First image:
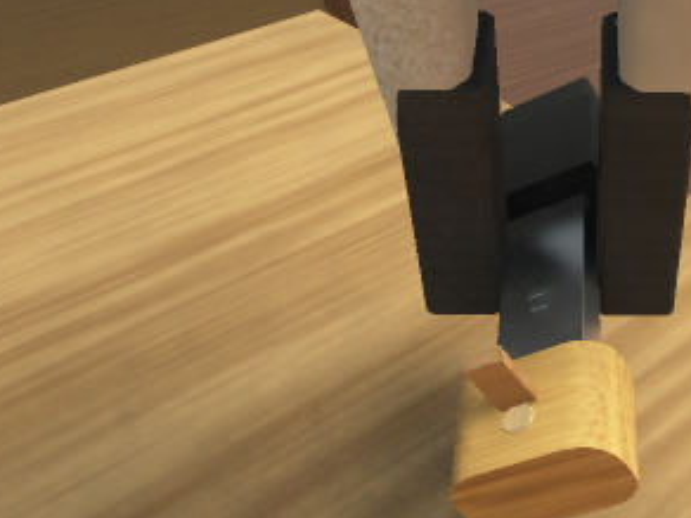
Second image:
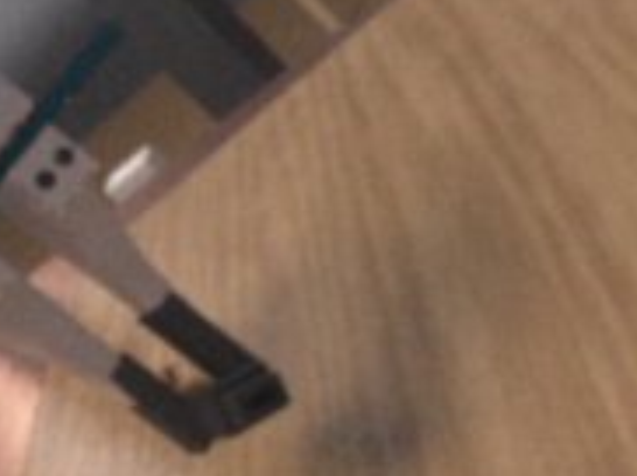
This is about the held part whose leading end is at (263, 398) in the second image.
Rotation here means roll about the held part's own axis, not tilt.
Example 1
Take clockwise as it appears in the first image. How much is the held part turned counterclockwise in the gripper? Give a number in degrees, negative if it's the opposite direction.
27
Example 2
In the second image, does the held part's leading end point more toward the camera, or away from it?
toward
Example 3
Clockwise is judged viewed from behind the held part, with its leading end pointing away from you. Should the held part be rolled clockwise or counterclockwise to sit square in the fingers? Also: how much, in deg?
clockwise, 27°
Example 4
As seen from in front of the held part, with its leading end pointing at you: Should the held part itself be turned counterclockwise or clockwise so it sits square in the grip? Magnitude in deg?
counterclockwise, 27°
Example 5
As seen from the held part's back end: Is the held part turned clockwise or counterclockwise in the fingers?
counterclockwise
